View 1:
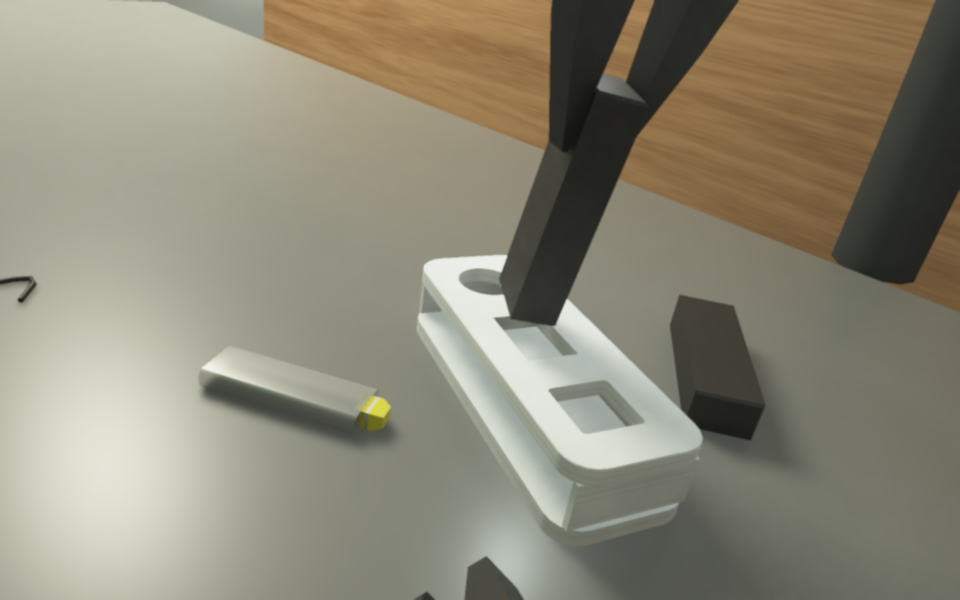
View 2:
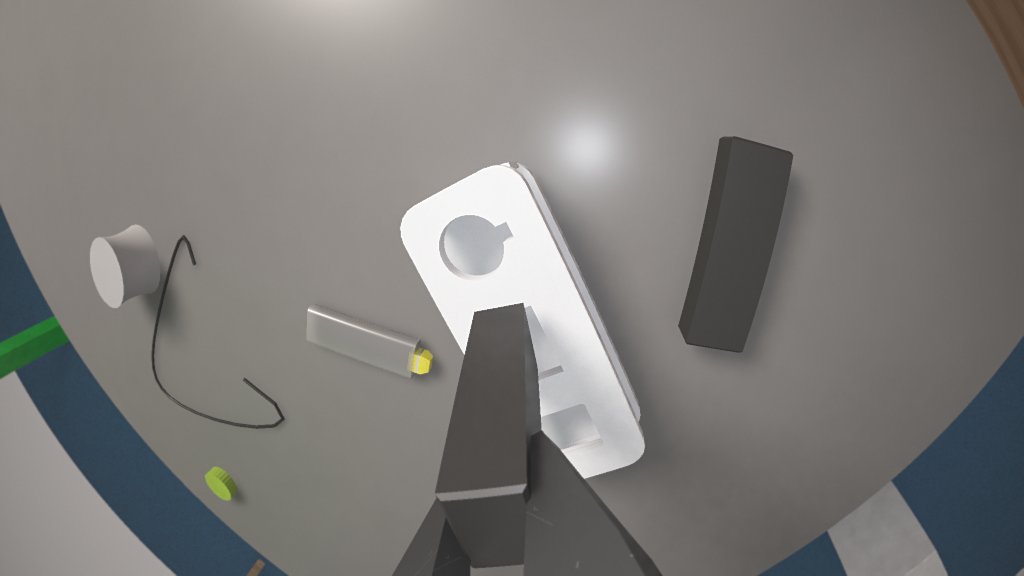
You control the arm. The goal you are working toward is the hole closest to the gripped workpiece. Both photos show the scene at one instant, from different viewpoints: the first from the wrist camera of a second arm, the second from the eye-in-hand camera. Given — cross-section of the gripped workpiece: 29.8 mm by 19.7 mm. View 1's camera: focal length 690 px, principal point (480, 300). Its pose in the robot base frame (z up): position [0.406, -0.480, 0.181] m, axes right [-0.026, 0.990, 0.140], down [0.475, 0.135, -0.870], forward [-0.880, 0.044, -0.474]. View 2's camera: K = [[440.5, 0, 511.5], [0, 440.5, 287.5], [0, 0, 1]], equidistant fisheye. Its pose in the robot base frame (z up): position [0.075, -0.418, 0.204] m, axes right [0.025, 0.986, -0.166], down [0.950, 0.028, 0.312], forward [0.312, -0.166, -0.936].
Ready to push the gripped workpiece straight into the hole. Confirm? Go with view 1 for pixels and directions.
No. Swing the gripped workpiece's rear end 9° to the left and 2° away from the viewer, pivoting on its leading end. Roll it 15° anticlockwise, as seen from its rear end. Move the gripped workpiece 6 mm to the right and 8 mm toward the viewer. Then guide it straight in.
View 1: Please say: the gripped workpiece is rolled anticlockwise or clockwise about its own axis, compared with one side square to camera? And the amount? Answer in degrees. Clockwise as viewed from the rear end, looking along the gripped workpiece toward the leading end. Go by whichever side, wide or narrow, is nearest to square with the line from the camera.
Anticlockwise, 22°
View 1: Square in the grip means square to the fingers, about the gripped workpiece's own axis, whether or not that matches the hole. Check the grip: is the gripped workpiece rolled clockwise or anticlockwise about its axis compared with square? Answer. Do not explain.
Clockwise
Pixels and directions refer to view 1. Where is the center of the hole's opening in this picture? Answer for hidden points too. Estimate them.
(534, 335)
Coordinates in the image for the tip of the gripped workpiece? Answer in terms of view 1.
(525, 303)
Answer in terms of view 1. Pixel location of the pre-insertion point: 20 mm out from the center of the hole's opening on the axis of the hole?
(543, 293)
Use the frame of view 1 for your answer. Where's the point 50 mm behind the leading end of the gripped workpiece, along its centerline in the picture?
(566, 199)
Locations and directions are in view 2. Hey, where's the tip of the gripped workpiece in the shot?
(506, 338)
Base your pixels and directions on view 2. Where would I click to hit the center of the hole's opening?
(523, 348)
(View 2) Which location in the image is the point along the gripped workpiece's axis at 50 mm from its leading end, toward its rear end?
(502, 415)
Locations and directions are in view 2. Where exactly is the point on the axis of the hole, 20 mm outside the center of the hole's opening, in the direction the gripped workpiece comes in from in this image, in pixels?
(515, 371)
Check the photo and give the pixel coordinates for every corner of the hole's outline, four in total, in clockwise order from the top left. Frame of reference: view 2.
(481, 325), (530, 305), (563, 371), (516, 388)
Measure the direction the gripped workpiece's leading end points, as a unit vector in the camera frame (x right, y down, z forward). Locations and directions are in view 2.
[0.02, -0.37, 0.93]
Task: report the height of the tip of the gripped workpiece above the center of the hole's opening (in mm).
10 mm
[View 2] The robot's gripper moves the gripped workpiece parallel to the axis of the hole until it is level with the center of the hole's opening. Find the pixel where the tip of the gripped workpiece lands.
(510, 329)
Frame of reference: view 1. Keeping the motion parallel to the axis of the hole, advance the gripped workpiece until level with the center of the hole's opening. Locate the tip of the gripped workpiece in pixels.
(521, 323)
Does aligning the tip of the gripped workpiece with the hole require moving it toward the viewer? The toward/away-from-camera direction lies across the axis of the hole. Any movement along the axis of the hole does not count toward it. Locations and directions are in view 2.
No
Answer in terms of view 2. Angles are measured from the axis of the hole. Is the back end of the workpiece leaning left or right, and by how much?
Right, 9°
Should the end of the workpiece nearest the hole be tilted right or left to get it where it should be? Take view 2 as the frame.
right
